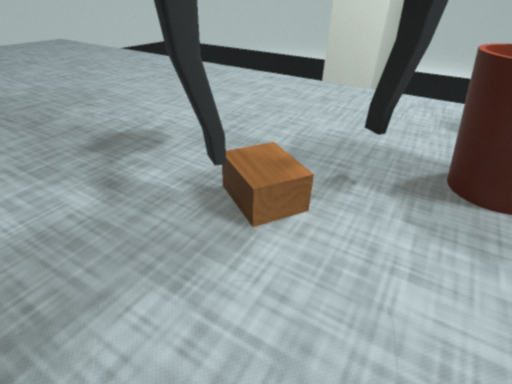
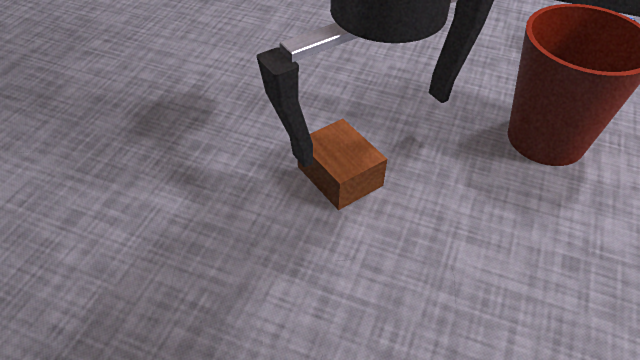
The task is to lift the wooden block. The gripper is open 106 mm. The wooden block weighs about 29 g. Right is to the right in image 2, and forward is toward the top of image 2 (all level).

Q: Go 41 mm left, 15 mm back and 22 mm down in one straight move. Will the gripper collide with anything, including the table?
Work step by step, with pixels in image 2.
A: Path of the gripper's tip: (374, 125) to (312, 164)
Height above the table: 35 mm to 13 mm
Nothing is in the way.
Answer: No.
